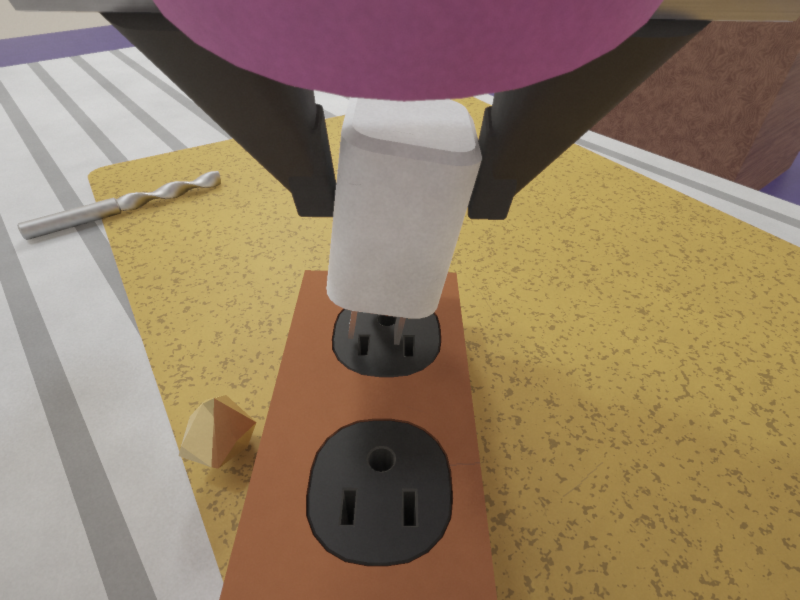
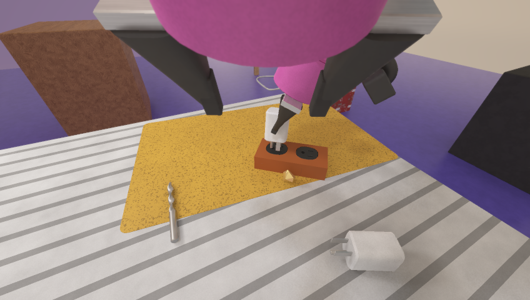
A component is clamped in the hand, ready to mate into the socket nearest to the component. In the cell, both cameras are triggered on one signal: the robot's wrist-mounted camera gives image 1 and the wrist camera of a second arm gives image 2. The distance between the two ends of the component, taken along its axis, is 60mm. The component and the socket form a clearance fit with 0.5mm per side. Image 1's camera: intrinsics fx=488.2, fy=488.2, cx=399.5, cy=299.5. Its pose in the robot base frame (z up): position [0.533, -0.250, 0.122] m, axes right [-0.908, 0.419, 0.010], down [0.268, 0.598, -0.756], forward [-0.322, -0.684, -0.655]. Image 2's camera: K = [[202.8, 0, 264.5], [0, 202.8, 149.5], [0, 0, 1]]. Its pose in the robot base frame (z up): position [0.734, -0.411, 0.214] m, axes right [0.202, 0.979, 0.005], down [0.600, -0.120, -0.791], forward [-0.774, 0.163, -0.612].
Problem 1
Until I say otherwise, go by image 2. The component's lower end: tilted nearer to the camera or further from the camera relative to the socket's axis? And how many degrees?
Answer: nearer, 9 deg
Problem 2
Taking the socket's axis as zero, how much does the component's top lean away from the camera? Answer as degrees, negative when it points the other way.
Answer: +9
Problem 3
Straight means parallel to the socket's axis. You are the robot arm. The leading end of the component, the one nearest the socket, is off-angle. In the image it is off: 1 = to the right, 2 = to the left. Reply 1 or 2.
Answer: 2
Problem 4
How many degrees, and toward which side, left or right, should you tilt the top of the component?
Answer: 2 degrees, left
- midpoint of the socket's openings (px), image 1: (386, 332)
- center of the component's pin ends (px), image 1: (374, 321)
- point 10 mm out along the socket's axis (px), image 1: (386, 306)
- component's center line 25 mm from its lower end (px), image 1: (388, 251)
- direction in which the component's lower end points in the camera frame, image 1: [-0.17, 0.74, 0.65]
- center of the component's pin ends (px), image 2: (275, 148)
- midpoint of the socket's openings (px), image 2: (276, 148)
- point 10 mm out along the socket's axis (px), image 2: (277, 143)
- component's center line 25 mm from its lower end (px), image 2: (276, 133)
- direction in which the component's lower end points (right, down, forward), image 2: [-0.05, 0.87, 0.48]
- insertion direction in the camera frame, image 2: [0.00, 0.79, 0.61]
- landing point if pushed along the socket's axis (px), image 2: (275, 149)
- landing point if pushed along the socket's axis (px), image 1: (375, 327)
